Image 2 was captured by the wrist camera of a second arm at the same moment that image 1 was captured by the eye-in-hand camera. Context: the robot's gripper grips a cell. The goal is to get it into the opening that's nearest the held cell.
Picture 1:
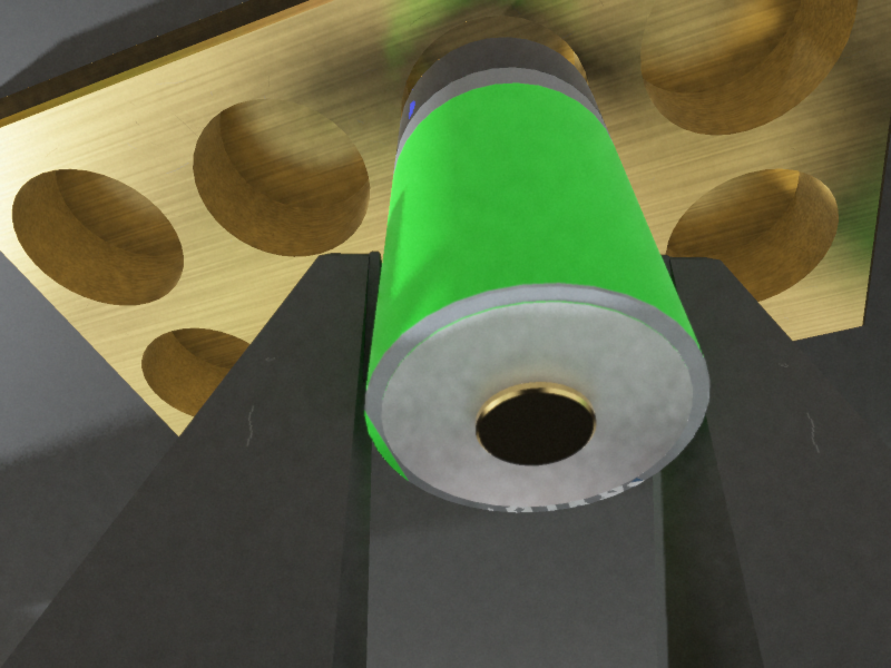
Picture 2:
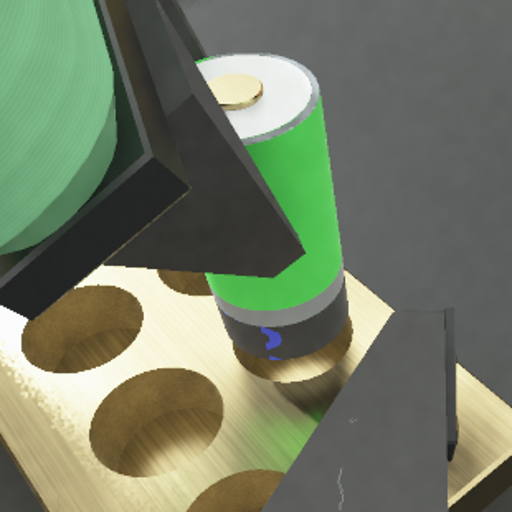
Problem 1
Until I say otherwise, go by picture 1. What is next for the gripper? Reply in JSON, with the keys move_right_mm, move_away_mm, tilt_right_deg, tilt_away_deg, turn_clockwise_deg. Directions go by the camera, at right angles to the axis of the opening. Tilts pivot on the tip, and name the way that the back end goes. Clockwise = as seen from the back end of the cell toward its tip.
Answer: {"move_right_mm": 0.0, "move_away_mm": -0.2, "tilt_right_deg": 0, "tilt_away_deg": 0, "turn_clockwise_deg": 0}
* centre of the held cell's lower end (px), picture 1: (497, 140)
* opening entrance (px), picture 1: (495, 117)
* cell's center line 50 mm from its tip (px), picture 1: (524, 343)
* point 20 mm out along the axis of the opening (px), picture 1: (502, 171)
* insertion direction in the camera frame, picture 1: [0.01, -0.67, 0.74]
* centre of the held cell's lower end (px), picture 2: (287, 312)
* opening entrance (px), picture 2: (292, 333)
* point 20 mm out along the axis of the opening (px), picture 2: (280, 281)
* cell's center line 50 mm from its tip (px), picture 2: (246, 145)
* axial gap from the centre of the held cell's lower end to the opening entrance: 9 mm
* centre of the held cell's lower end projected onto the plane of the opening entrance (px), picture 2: (292, 334)
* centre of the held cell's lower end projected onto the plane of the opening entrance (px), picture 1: (495, 118)
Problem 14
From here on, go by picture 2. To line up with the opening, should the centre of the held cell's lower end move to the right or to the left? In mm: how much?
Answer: 0 mm
